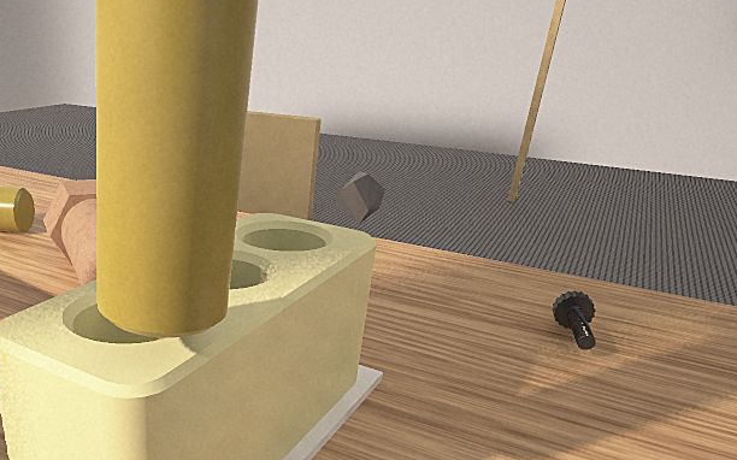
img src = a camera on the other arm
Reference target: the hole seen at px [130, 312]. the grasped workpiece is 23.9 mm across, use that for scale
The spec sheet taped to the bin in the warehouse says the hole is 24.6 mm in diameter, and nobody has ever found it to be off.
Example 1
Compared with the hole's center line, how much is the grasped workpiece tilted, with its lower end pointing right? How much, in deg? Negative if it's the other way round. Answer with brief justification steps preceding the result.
Lower end at [162, 312]
30 mm back along its center line: [170, 145]
If it were straight, that would be at [158, 145]
The difference has a component of 12.1 px right
At about 6.13 px/mm, that's 12.1 / 6.13 = 2.0 mm
Its tail end leans asin(2.0 / 30) = 4° that way, so its lower end points left
Final answer: -4
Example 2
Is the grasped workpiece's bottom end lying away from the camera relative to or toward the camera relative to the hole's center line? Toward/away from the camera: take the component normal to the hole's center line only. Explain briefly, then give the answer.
Lower end at [162, 312], hole at [130, 312]
Gap along the axis ≈ 7.4 mm
Pushed straight in, it lands at [163, 347]
Its miss has a component of 36.2 px toward the camera
Scale that way ≈ 2.2 px/mm
Offset = 36.2 / 2.2 = 16.5 mm
Final answer: toward
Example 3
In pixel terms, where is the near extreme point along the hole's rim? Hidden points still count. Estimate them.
[130, 338]
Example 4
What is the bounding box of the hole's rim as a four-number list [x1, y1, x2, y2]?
[72, 289, 188, 338]
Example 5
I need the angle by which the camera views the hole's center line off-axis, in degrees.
65
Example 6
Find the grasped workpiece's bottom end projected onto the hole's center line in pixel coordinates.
[128, 280]
